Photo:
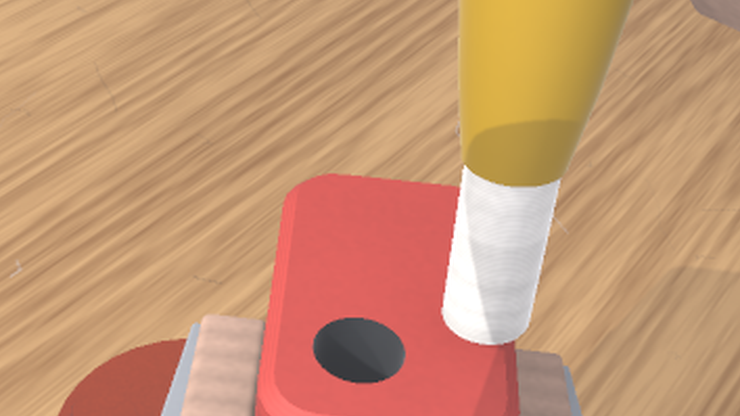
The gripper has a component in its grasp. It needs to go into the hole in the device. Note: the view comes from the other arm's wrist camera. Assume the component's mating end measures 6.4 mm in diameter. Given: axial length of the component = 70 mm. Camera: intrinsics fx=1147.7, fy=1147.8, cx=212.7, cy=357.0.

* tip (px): (484,318)
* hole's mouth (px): (359,349)
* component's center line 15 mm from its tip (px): (517,143)
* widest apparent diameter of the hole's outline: 93 px
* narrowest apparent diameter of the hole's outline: 65 px
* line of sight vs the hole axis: 45°
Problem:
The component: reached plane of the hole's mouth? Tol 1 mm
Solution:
yes
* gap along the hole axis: 0.4 mm
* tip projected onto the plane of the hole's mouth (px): (483,322)
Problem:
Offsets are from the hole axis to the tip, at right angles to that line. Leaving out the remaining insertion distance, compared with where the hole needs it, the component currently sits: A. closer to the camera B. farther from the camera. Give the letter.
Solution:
B
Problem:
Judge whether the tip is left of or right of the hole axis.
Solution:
right
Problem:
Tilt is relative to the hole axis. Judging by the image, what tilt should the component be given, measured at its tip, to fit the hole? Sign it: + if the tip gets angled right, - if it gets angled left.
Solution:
-4°
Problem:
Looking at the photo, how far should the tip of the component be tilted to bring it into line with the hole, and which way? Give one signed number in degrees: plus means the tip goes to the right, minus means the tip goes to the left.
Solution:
-4°
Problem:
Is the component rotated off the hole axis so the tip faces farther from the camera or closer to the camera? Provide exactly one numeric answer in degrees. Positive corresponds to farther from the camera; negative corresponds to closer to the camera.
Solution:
-4
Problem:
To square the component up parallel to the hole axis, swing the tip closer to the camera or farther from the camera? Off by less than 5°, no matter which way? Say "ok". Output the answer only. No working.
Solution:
ok
